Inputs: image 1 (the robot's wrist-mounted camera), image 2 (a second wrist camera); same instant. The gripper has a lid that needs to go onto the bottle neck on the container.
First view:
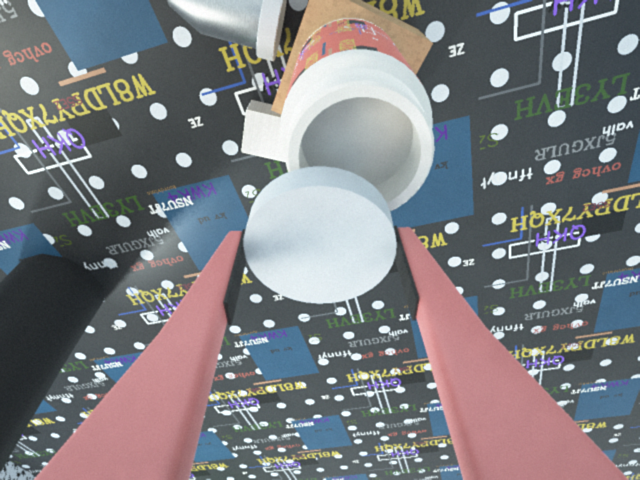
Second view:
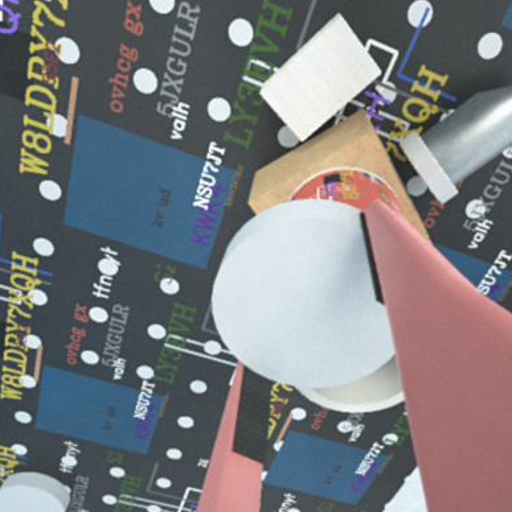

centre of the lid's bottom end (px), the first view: [320, 229]
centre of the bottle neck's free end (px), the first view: [359, 159]
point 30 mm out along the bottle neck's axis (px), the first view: [366, 206]
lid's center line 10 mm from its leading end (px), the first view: [319, 246]
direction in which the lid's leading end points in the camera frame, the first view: [0.02, -0.63, 0.78]
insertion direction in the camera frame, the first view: [0.02, -0.60, 0.80]
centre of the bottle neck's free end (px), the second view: [361, 358]
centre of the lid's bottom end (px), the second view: [313, 286]
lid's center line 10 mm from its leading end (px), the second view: [312, 305]
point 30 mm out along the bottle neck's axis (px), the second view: [370, 429]
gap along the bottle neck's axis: 1 mm
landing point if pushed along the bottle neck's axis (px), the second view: [313, 285]
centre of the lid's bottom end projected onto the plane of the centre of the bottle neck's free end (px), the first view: [320, 228]
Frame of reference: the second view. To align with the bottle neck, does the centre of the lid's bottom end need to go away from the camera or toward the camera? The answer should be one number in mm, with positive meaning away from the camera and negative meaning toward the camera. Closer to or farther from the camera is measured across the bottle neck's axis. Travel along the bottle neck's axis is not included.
+29
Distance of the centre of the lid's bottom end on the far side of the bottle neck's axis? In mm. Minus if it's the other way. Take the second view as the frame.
-29
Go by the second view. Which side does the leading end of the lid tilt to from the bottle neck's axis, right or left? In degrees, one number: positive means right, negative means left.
+1
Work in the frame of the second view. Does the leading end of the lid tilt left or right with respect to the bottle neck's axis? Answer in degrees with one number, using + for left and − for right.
-1
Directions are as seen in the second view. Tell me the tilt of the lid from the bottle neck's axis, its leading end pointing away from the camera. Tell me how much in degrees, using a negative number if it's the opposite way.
+1
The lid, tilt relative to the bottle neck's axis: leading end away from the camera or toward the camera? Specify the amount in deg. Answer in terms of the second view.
away, 1°
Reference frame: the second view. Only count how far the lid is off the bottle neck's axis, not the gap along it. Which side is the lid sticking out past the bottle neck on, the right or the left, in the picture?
left
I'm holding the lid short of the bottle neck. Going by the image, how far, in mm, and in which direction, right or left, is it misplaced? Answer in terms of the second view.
12 mm, left
